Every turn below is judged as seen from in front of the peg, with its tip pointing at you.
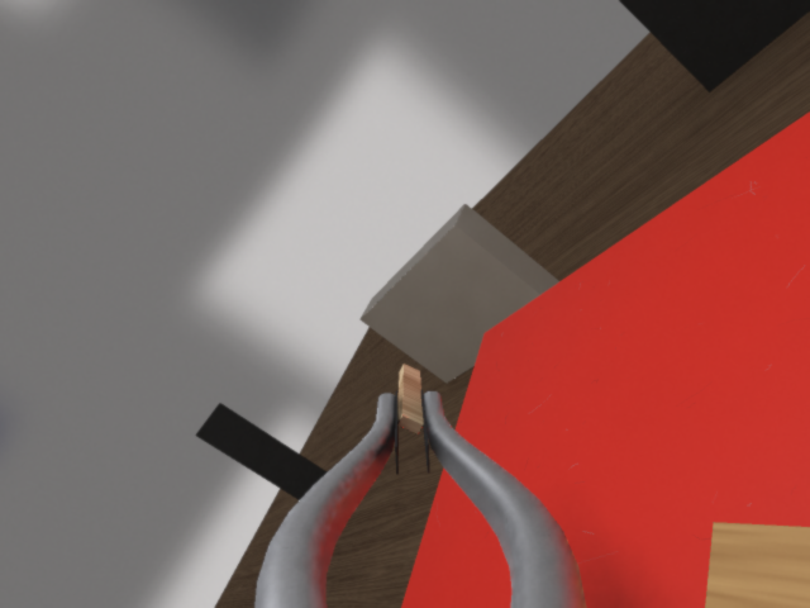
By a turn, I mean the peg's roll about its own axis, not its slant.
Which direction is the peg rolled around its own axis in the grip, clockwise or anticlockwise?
anticlockwise
